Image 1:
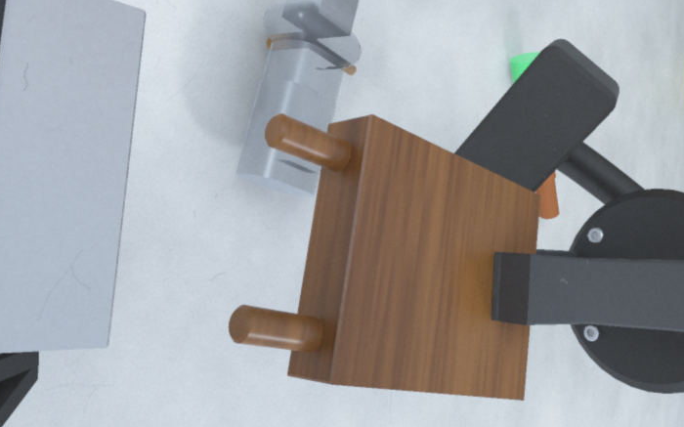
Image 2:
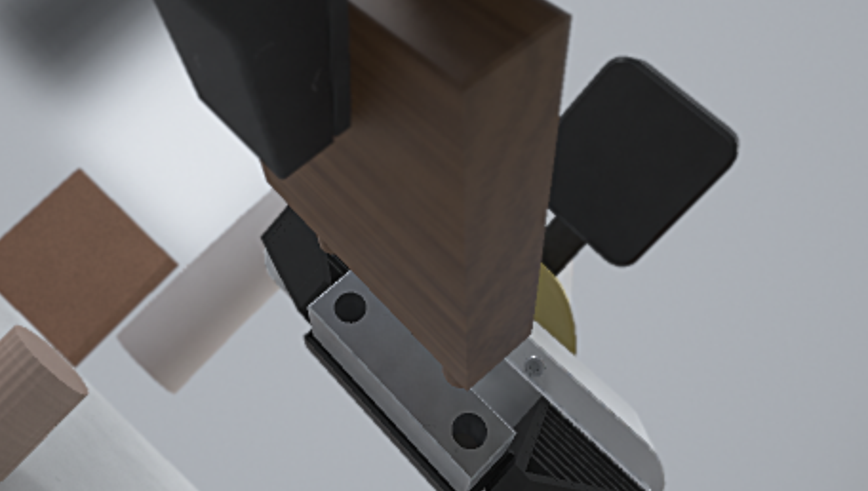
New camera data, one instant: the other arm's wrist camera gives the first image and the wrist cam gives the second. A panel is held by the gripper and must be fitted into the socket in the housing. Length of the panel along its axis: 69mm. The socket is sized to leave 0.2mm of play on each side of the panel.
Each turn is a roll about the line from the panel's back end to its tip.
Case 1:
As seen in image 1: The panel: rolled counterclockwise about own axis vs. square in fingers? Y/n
Yes
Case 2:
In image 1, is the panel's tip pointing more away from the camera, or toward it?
Toward
